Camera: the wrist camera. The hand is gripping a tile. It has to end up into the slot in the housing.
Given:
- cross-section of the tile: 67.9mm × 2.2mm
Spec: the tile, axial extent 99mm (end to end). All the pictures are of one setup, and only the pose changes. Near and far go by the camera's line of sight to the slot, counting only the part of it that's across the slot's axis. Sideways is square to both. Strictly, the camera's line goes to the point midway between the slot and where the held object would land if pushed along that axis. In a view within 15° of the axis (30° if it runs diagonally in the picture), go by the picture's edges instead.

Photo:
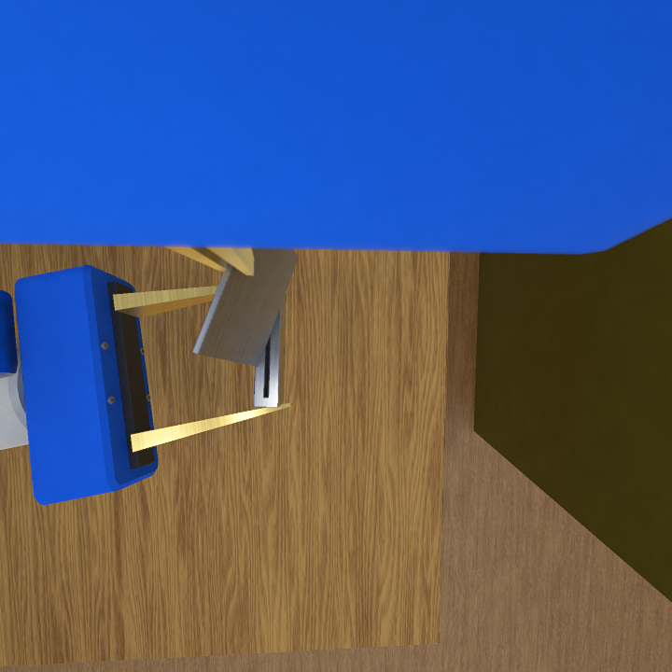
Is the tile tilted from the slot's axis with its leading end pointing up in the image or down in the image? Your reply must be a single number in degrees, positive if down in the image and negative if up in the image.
0
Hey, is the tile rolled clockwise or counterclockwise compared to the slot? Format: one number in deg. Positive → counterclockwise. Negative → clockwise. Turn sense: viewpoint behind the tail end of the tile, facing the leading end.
-18
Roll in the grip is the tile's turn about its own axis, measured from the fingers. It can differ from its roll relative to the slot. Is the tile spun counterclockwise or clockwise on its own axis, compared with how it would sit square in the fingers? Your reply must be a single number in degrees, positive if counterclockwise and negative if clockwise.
-18
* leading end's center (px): x=276, y=311

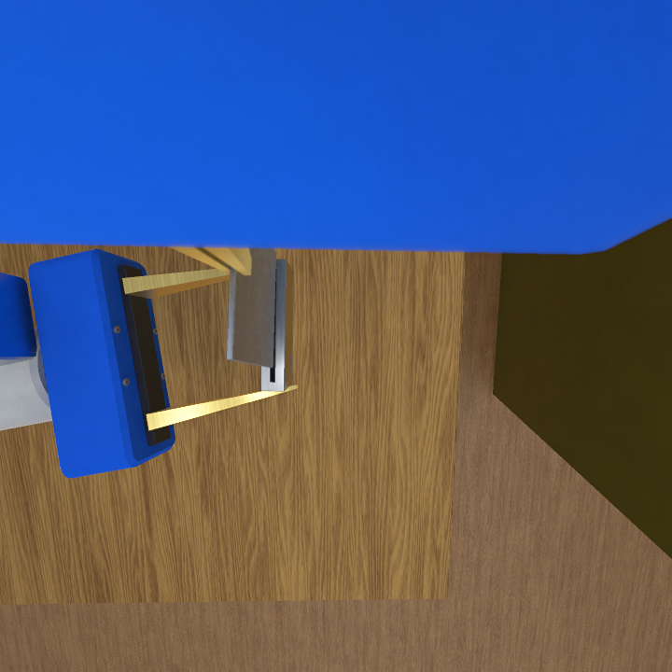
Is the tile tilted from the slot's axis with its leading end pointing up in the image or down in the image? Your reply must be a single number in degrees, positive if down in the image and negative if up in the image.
5
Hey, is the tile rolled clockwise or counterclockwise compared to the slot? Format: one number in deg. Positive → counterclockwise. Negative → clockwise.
0
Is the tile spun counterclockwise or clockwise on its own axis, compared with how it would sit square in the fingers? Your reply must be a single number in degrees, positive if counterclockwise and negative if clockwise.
0
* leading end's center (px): x=272, y=309

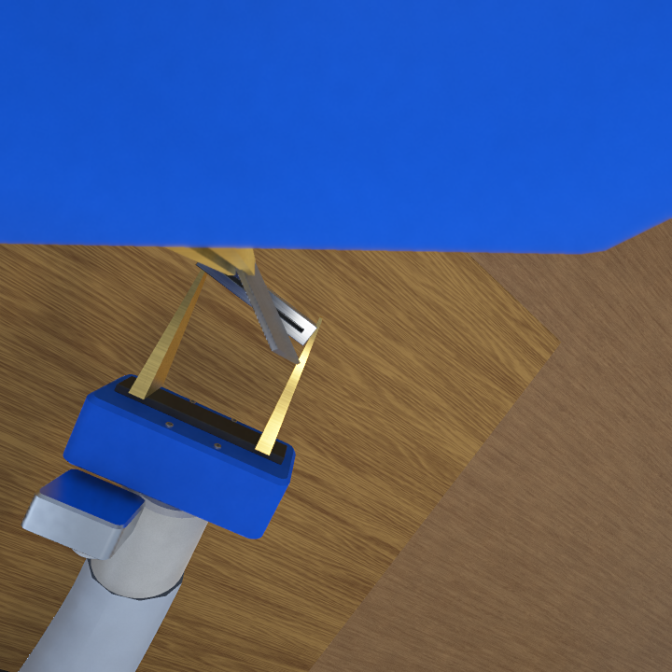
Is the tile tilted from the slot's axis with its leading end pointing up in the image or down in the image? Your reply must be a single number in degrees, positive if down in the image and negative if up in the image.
12
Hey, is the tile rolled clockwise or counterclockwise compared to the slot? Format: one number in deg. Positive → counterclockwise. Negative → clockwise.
-28
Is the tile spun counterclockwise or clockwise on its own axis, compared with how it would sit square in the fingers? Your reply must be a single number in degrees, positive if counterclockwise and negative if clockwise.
25
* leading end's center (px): x=275, y=311

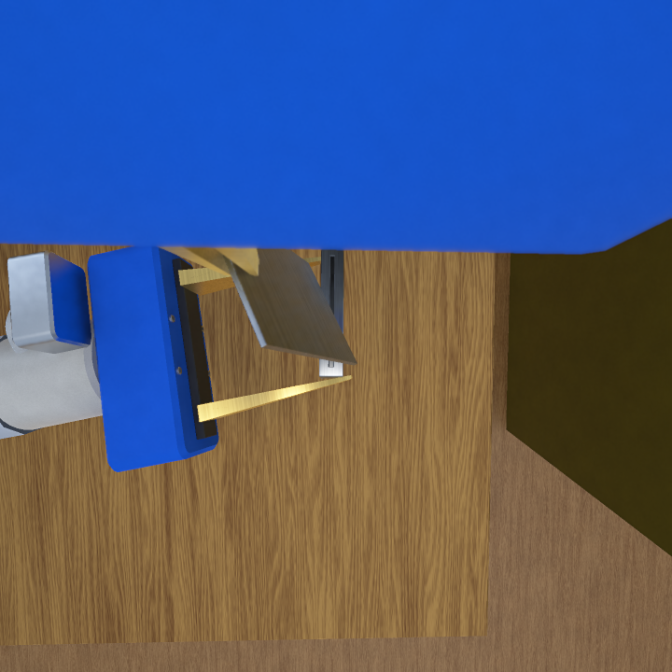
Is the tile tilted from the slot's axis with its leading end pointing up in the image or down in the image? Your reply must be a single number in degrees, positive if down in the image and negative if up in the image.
0
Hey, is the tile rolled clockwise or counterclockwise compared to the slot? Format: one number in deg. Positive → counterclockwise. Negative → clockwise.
27
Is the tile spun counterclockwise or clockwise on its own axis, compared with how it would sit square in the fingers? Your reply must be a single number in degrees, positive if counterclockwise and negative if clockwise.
27
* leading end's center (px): x=330, y=312

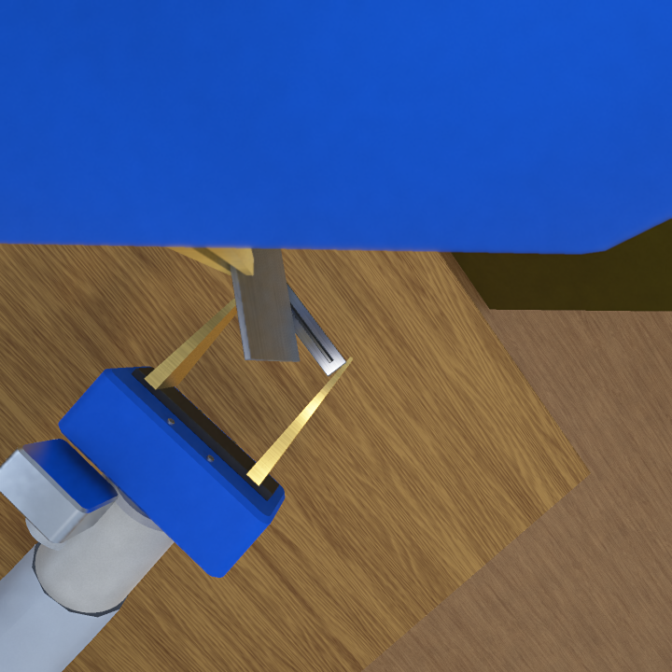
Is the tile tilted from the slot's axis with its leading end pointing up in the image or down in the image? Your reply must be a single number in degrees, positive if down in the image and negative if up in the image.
-2
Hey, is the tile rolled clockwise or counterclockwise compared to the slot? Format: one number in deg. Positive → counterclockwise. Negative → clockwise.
-27
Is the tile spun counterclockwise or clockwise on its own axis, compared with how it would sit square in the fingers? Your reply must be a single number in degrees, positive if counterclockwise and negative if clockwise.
11
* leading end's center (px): x=288, y=304

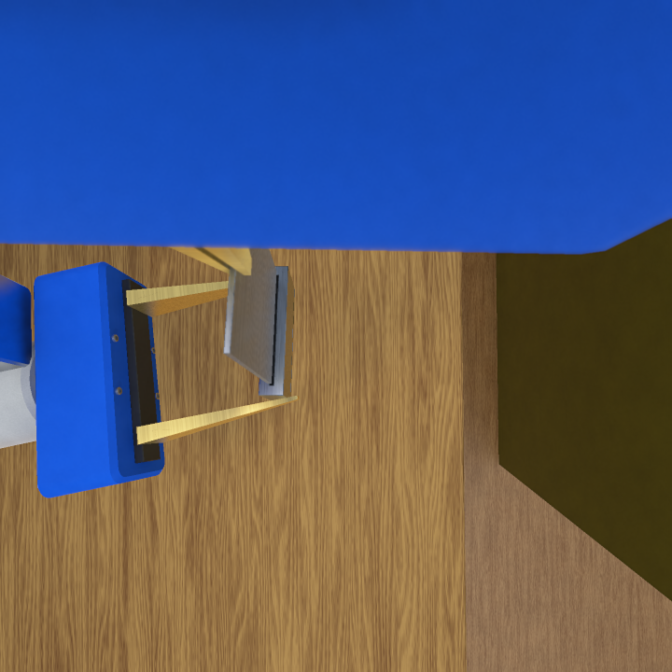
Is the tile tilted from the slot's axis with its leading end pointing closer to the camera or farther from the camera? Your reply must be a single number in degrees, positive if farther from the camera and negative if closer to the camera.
0
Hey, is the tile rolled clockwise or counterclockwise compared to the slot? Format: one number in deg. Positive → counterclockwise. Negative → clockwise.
0
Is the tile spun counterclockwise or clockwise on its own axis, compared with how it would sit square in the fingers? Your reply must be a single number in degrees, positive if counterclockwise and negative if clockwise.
0
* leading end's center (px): x=272, y=325

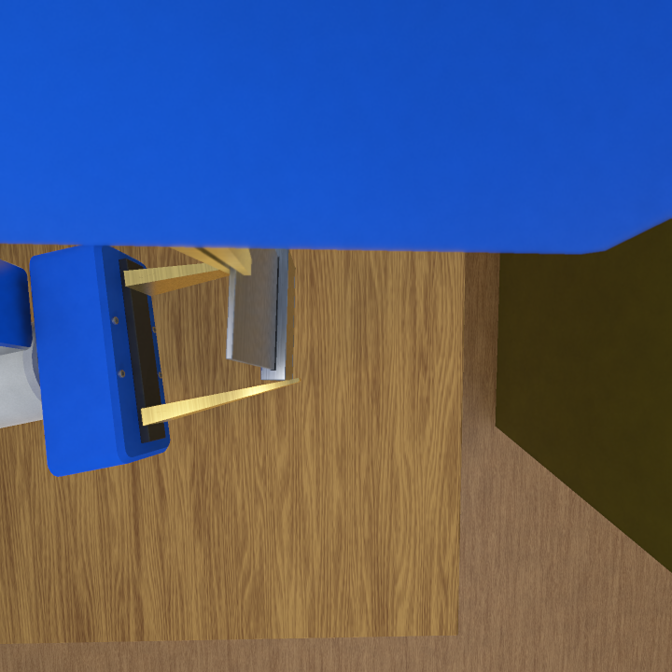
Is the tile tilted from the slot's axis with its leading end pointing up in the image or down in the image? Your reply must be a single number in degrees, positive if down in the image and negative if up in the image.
0
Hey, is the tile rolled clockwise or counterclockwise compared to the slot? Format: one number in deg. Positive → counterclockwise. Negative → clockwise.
0
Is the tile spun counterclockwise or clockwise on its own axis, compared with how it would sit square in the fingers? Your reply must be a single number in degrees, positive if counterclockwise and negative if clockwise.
0
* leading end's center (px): x=274, y=311

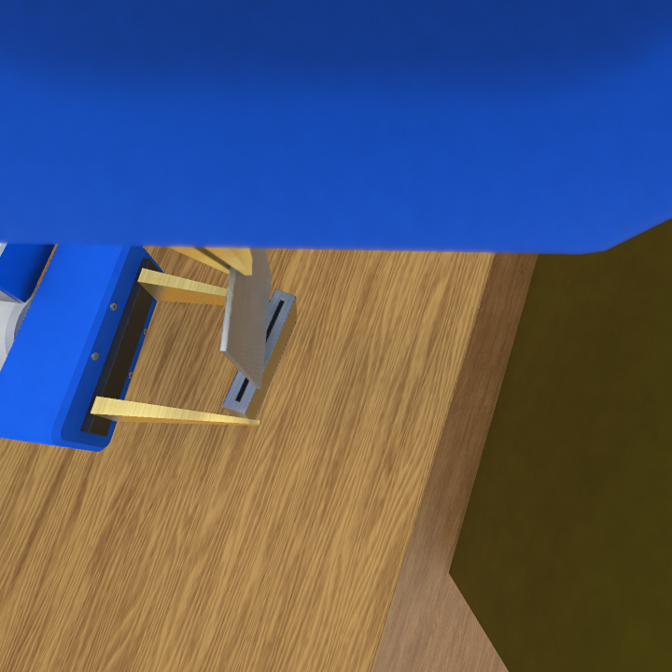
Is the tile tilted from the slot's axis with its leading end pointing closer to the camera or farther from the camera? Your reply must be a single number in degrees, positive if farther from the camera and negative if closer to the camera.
4
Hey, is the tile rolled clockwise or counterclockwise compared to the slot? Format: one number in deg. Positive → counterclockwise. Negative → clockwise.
17
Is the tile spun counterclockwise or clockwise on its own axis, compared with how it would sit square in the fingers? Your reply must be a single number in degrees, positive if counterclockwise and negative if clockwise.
-2
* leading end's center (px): x=264, y=330
